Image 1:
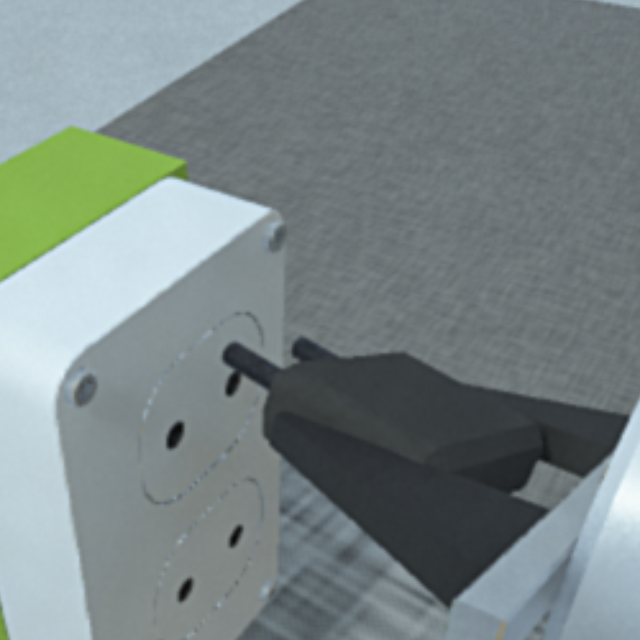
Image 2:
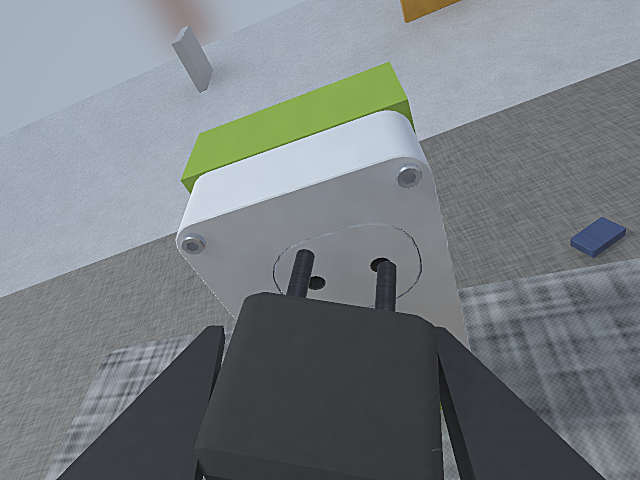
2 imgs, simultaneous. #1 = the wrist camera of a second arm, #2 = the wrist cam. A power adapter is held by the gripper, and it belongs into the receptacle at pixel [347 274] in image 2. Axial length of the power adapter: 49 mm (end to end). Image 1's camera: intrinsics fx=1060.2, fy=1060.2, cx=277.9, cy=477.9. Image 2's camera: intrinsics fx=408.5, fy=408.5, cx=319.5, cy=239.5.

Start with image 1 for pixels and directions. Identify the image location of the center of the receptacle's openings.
(205, 408)

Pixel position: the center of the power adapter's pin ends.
(264, 348)

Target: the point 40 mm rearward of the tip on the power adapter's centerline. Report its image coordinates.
(444, 455)

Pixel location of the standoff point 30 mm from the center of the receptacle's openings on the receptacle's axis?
(342, 466)

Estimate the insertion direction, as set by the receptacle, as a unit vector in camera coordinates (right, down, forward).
[-0.85, -0.37, 0.39]

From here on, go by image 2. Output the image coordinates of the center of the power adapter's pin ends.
(346, 259)

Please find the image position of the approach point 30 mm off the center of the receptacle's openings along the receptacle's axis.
(358, 371)

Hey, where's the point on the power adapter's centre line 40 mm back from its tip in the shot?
(320, 440)

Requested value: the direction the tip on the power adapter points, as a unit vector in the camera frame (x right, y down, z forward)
[0.15, -0.71, 0.69]

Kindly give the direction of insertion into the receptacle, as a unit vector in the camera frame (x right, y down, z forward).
[-0.03, -0.66, 0.75]

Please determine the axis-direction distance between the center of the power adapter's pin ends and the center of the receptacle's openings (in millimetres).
10.8 mm

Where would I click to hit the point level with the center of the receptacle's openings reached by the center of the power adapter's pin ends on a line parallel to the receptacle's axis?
(342, 230)

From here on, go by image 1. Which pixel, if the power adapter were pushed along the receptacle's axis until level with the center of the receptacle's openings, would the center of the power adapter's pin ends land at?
(214, 329)

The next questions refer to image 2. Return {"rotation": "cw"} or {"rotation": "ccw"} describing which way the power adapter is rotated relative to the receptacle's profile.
{"rotation": "cw"}

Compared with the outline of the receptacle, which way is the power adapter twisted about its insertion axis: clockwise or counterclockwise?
It's twisted clockwise.

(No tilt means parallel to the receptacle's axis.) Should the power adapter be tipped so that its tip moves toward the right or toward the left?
Its tip should move toward the left.

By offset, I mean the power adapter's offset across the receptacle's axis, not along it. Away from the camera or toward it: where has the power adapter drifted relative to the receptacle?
Toward it

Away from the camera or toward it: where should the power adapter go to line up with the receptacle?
Away from it

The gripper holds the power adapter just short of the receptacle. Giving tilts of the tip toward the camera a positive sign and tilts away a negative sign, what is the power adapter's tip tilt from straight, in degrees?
+3°
